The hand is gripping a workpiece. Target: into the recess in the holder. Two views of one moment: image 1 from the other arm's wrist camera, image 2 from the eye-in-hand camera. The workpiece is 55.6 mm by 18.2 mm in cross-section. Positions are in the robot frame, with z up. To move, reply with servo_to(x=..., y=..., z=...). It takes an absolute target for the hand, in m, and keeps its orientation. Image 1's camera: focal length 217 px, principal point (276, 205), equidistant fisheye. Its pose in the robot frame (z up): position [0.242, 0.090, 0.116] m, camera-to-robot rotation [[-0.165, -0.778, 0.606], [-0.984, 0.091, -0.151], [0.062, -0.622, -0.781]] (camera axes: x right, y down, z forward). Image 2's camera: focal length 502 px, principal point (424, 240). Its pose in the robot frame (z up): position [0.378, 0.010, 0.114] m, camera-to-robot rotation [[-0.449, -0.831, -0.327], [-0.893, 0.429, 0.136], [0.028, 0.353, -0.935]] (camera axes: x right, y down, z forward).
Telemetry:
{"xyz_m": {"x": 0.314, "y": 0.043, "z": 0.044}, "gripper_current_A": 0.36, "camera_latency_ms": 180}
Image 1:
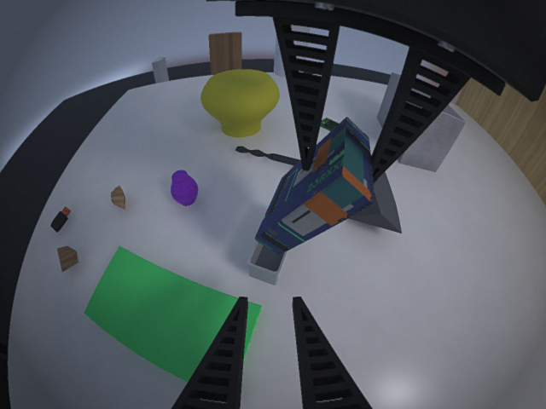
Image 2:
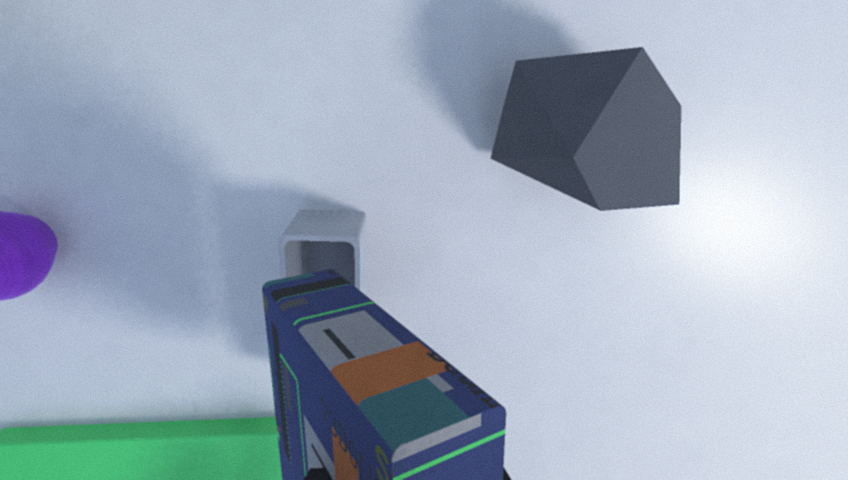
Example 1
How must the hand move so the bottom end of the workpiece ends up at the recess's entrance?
servo_to(x=0.313, y=0.044, z=0.019)
